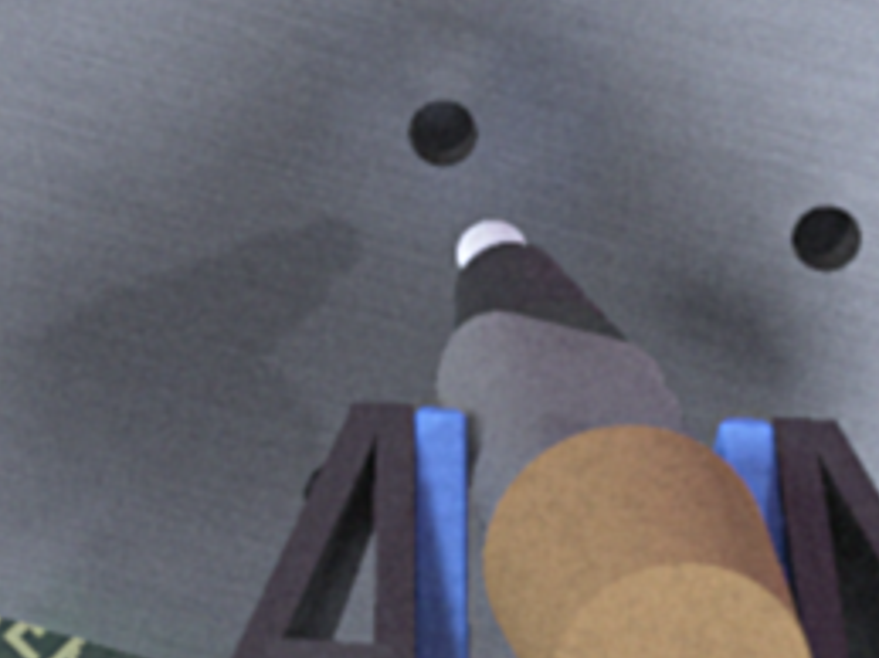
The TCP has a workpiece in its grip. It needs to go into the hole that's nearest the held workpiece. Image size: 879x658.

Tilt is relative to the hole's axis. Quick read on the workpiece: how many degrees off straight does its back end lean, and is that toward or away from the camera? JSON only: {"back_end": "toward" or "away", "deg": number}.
{"back_end": "away", "deg": 2}

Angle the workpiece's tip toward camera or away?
away

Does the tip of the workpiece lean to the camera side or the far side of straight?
It leans to the camera side, by 2°.

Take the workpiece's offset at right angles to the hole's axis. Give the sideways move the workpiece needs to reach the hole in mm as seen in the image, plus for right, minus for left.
-1.3 mm

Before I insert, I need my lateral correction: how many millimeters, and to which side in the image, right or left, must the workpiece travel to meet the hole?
1.3 mm, left

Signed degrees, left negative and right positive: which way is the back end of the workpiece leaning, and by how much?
+4°

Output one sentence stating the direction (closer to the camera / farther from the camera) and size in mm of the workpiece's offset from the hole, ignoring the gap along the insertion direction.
The workpiece is 3.0 mm farther from the camera.

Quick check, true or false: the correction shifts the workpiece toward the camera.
True

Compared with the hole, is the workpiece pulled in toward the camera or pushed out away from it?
Pushed out
